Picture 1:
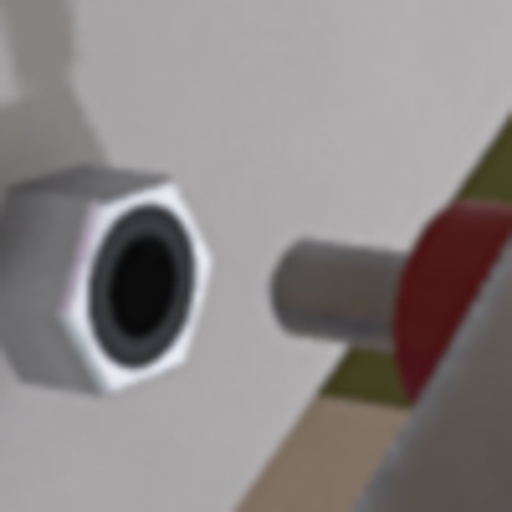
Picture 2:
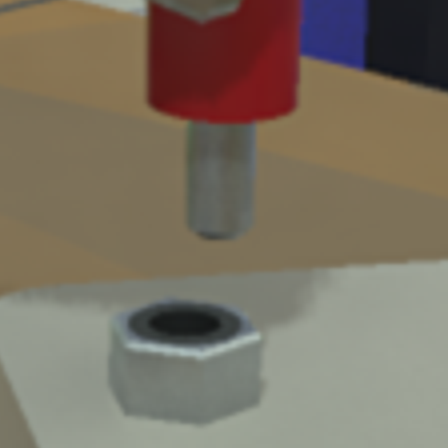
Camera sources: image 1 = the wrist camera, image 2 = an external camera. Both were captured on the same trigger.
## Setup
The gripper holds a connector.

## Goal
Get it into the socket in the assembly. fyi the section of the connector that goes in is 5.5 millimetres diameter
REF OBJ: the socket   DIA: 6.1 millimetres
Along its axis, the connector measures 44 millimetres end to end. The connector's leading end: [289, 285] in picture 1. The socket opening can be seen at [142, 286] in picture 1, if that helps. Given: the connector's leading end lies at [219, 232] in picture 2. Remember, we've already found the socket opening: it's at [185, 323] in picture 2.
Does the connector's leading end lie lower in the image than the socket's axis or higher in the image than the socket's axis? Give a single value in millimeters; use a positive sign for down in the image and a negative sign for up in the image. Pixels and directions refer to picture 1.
-1.3
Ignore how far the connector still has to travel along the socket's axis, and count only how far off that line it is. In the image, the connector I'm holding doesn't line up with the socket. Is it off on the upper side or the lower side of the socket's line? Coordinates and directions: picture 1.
upper
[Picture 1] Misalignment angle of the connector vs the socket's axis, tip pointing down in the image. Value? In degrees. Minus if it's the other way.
0
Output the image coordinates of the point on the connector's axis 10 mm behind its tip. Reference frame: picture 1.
[440, 307]
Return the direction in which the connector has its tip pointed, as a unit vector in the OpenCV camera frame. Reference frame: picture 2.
[-0.05, 0.91, 0.40]
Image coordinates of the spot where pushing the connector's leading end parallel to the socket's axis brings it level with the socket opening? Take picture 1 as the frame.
[172, 268]
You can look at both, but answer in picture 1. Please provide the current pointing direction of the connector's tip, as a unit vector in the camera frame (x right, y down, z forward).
[-0.90, -0.12, 0.42]
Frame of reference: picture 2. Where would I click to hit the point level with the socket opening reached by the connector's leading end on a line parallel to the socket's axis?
[217, 326]
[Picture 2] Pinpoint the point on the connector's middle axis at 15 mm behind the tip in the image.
[223, 52]
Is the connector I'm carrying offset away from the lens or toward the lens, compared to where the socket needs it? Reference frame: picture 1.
It's offset away from the lens.
